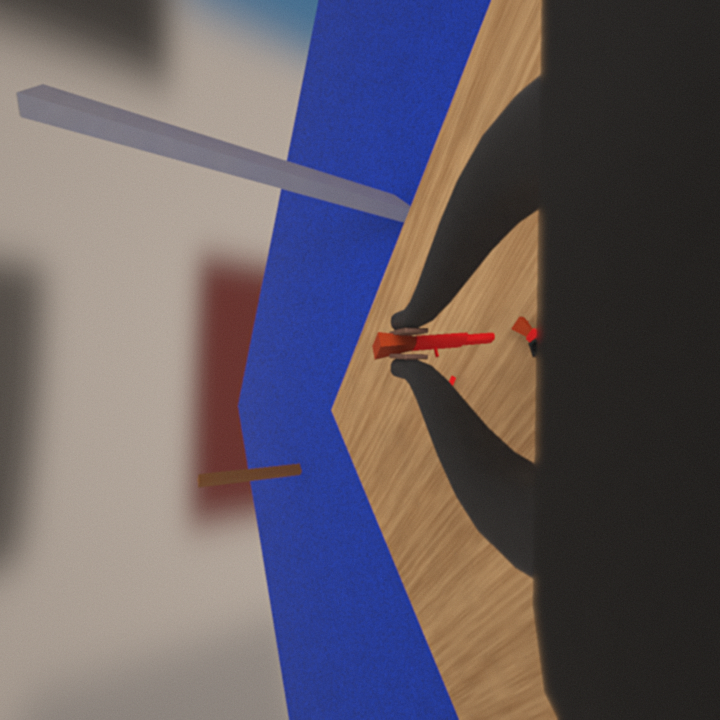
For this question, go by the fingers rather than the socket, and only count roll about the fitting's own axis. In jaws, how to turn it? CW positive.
+25°
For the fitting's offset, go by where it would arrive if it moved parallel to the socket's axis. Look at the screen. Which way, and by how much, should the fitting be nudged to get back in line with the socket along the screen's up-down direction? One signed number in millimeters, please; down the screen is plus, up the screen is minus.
+5.3 mm
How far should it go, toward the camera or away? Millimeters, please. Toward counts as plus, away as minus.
-2.0 mm
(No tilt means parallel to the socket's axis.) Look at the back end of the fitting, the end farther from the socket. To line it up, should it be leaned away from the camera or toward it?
Away
